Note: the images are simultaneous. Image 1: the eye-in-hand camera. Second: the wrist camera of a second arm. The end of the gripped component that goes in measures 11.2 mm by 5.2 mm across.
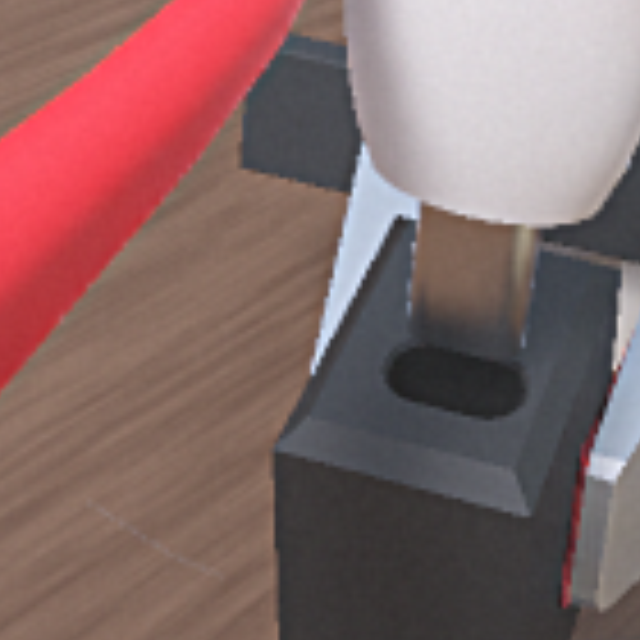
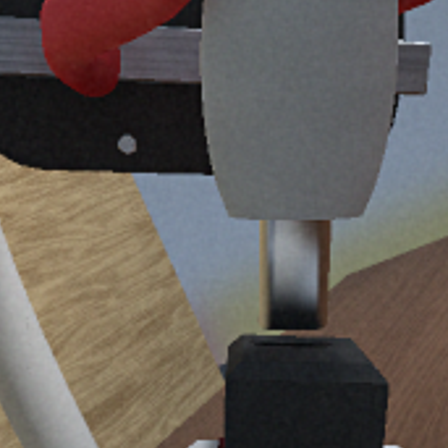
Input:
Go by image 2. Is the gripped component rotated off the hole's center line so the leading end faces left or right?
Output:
right
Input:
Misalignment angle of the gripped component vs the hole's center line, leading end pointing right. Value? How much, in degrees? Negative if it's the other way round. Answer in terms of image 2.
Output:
2
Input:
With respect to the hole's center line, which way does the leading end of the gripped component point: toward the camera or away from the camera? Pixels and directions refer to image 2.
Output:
away
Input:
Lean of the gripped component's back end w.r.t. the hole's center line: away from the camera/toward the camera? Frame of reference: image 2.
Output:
toward
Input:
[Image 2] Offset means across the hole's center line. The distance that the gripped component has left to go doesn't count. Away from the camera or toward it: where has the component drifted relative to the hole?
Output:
Toward it
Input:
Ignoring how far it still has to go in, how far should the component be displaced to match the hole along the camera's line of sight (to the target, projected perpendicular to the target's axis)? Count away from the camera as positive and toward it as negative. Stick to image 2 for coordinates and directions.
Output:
+2 mm
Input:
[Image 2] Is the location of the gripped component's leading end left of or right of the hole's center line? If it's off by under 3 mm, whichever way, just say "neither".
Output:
neither
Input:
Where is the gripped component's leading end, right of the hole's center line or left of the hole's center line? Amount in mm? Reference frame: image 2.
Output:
0 mm
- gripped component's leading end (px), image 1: [465, 334]
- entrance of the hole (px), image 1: [456, 377]
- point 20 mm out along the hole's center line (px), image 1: [462, 214]
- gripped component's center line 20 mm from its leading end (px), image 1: [488, 153]
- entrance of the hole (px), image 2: [290, 342]
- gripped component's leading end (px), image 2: [292, 326]
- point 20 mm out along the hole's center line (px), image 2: [297, 215]
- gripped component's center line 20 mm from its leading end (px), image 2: [296, 195]
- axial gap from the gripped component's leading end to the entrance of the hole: 3 mm
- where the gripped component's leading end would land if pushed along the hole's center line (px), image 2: [291, 345]
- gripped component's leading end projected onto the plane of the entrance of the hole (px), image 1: [464, 358]
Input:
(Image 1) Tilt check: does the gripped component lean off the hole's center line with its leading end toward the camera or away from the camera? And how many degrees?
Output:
toward, 6°
